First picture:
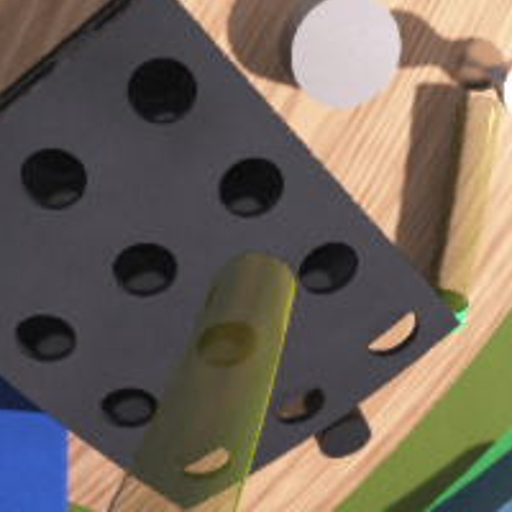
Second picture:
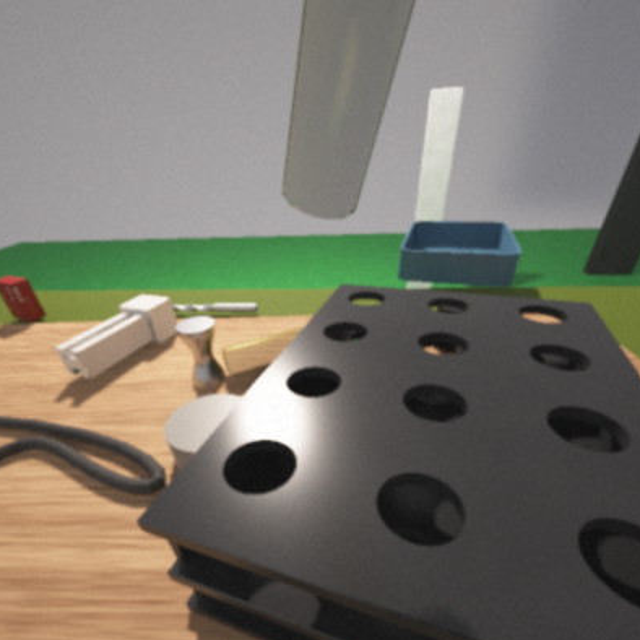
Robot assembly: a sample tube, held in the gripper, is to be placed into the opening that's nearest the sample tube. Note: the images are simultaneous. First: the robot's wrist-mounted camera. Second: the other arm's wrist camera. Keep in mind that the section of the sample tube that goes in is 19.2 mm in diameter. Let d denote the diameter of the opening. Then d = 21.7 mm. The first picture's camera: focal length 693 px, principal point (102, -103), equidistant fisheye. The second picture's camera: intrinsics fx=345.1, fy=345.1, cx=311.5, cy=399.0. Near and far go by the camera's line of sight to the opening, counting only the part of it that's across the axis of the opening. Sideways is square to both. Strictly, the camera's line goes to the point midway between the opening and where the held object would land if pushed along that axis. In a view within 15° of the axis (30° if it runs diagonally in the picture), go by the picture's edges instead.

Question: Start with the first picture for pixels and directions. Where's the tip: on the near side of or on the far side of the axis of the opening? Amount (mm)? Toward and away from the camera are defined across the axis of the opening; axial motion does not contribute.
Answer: Near side, 6.1 mm

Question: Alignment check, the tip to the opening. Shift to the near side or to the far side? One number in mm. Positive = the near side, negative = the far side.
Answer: -6.1

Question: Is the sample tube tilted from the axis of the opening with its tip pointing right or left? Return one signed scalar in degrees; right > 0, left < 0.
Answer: 20.5
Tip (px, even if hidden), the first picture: (255, 282)
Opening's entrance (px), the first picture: (251, 188)
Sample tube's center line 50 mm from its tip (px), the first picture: (206, 427)
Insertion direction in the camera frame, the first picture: [0.01, 0.01, 1.00]
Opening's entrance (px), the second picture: (313, 381)
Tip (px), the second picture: (319, 201)
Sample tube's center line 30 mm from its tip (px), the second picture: (352, 34)
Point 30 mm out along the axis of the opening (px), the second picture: (309, 306)
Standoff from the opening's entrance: 62.0 mm
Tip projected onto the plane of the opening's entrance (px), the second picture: (324, 397)
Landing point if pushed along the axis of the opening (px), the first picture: (217, 185)

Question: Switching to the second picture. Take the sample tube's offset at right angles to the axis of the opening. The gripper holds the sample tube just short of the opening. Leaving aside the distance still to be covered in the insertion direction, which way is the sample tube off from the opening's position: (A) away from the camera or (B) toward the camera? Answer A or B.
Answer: B

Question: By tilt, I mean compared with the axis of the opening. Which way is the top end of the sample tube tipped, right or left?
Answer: It's tipped right.

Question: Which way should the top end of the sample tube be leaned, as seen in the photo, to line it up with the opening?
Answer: Left
